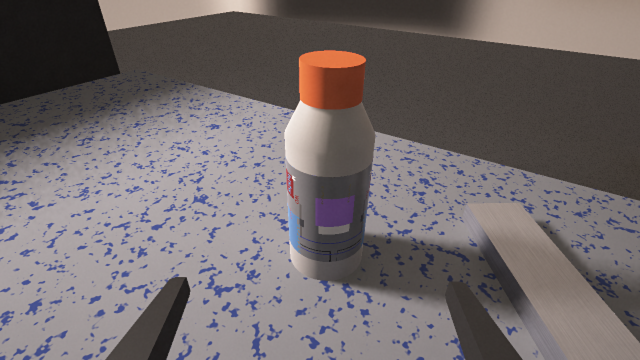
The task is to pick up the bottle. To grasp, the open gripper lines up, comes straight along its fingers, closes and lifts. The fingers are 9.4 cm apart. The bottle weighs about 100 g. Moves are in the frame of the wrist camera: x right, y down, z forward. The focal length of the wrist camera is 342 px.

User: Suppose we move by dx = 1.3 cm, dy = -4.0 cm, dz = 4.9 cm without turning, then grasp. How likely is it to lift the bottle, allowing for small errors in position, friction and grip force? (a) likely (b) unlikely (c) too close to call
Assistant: a

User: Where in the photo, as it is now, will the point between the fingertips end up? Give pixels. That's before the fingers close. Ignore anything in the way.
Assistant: (345, 177)

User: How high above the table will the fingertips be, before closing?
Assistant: 5.6 cm
